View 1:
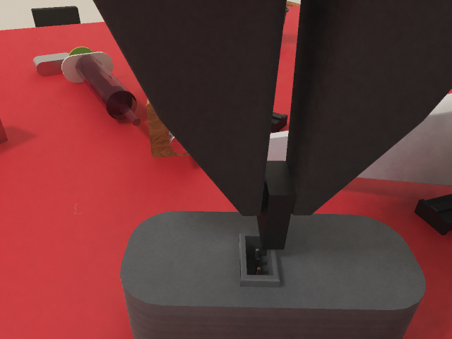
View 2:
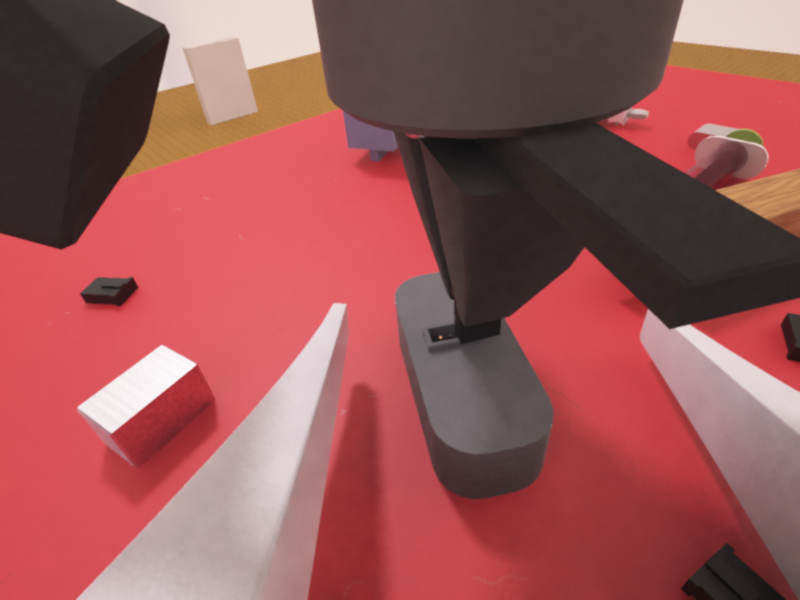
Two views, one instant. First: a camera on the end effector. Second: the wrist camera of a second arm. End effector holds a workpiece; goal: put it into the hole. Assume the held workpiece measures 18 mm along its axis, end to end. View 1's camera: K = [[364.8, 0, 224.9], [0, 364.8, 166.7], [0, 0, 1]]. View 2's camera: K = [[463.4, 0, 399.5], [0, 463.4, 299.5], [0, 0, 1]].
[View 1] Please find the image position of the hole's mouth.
(258, 254)
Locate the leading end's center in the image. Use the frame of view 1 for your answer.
(269, 233)
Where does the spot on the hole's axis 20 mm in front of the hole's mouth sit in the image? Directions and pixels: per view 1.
(264, 188)
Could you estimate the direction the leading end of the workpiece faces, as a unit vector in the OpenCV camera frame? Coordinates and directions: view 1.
[-0.04, 0.82, 0.57]
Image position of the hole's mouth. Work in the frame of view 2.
(450, 331)
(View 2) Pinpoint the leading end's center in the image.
(477, 333)
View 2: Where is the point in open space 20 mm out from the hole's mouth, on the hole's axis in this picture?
(449, 278)
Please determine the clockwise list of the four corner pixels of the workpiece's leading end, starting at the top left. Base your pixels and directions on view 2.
(454, 332), (492, 322), (500, 335), (460, 345)
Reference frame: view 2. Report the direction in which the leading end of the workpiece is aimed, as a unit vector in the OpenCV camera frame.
[0.10, 0.75, 0.66]
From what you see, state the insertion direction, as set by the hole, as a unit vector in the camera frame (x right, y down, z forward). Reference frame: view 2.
[0.08, 0.77, 0.64]
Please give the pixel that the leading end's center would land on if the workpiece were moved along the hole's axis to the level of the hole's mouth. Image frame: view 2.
(477, 334)
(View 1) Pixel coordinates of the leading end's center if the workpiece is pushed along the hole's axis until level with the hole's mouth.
(269, 234)
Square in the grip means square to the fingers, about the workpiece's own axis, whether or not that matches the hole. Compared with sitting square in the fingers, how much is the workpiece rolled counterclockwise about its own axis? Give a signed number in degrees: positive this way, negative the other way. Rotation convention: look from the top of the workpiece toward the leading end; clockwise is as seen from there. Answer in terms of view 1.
0
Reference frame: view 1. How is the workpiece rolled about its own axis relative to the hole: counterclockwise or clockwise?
Counterclockwise
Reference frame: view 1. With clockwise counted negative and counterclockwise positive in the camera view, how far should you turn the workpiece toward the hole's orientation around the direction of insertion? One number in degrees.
-3°
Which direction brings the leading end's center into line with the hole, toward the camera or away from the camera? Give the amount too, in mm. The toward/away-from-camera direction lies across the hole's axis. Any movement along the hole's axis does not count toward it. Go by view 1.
7.6 mm toward
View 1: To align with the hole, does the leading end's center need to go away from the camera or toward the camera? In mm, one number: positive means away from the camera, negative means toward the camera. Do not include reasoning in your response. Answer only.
-7.6
